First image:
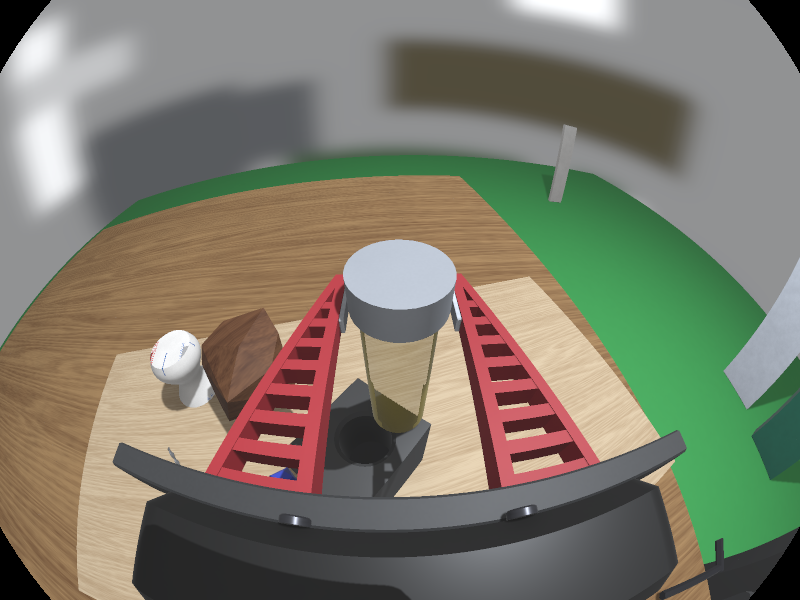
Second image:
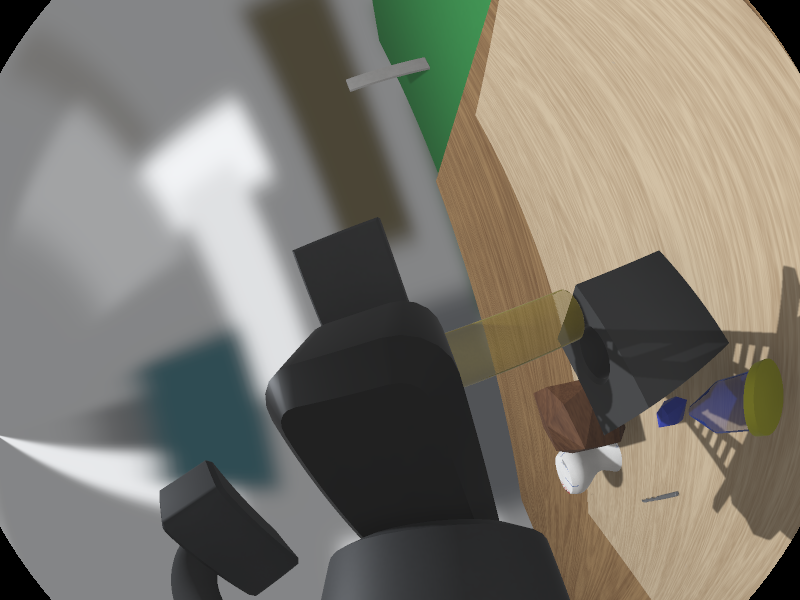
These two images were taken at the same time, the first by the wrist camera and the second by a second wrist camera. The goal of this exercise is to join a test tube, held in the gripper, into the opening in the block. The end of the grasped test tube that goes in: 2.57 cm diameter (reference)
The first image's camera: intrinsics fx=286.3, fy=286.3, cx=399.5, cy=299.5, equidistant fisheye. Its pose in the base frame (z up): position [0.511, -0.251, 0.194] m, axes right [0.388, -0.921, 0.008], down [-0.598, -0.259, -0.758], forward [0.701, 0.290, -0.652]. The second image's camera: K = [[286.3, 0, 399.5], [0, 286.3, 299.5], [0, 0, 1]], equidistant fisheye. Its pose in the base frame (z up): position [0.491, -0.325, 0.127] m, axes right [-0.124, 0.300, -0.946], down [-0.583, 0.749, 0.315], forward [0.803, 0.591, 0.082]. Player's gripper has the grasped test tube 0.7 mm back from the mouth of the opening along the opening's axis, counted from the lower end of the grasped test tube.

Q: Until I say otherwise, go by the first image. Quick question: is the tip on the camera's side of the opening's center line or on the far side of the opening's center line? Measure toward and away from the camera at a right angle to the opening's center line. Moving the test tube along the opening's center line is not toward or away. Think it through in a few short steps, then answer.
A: The first image: tip at (398, 410), opening at (364, 437)
The second image: tip at (570, 314), opening at (591, 354)
Let g be the gap along the axis, d the offset away from the first image's camera, and s the offset to the right in the first image
s ≈ 17.8 mm
In the first image it looks 9.7 mm out along the axis: 0.38 g + 0.91 d - 0.15 s = 9.7
In the second image it looks 1.8 mm out along the axis: 0.89 g + 0.4 d - 0.23 s = 1.8
Solving: g = 0.6 mm, d = 13.3 mm
Final answer: far side
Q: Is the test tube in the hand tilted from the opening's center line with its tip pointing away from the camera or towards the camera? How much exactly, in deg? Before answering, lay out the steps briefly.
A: Tip at (398, 410)
50 mm back along its center line: (398, 353)
If it were straight, that would be at (398, 348)
The difference has a component of 4.8 px towards the camera
At about 2.11 px/mm, that's 4.8 / 2.11 = 2.3 mm
Its back end leans asin(2.3 / 50) = 3° that way, so its tip points away from the camera
Final answer: away, 3°
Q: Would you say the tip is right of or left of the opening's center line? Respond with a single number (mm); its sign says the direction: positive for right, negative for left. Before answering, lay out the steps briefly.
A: Tip at (398, 410), opening at (364, 437)
Gap along the axis ≈ 0.7 mm
Pushed straight in, it lands at (398, 410)
Its miss has a component of 35.8 px right
Scale that way ≈ 2.02 px/mm
Offset = 35.8 / 2.02 = 17.7 mm
Final answer: +17.7
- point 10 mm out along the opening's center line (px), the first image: (362, 429)
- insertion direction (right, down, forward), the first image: [-0.01, 0.76, 0.65]
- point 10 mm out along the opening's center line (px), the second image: (574, 362)
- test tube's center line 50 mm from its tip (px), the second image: (477, 351)
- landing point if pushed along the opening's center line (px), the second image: (571, 313)
